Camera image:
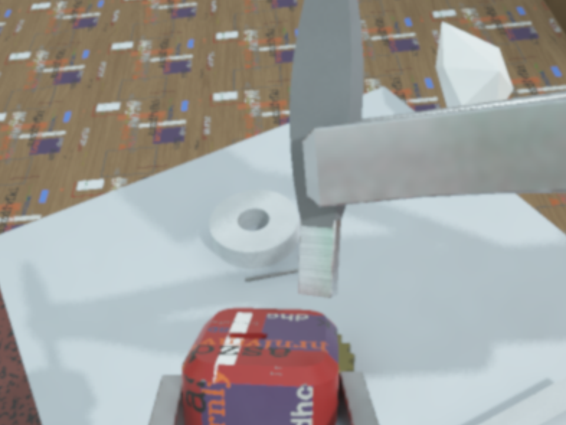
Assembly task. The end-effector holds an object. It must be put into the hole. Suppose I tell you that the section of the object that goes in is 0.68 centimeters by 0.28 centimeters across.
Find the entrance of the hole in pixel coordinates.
(247, 335)
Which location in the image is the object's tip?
(317, 294)
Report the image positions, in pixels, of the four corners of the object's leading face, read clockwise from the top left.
(296, 293), (304, 291), (338, 295), (331, 298)
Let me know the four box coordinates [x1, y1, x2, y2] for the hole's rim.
[227, 331, 268, 339]
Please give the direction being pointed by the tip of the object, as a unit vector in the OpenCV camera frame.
[-0.02, 0.97, 0.23]
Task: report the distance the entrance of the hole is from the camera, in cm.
11.0 cm
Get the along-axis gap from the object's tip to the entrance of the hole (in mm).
7
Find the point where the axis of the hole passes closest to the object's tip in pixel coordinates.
(247, 296)
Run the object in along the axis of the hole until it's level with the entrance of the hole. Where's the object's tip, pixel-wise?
(316, 333)
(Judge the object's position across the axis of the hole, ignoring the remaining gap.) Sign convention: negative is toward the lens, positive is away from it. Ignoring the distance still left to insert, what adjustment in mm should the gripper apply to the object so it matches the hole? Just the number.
-1
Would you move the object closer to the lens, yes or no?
Yes
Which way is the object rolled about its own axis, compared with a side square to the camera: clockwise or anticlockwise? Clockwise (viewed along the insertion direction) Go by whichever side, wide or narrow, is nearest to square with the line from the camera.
Clockwise
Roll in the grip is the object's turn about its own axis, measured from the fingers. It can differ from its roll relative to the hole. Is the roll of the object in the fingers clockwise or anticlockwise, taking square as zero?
Clockwise
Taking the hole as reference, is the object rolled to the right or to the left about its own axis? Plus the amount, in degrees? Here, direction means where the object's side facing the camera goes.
25.4 degrees left
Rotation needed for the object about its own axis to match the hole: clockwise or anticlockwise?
Anticlockwise
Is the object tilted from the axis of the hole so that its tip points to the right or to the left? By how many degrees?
1.4 degrees left
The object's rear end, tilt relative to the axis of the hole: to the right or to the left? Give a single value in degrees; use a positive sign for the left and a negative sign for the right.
-1.4
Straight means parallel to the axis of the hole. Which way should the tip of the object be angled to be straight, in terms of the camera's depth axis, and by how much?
Away from the camera, 6.6°
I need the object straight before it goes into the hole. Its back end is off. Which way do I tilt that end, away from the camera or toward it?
Toward the camera.
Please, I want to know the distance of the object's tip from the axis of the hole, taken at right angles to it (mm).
13
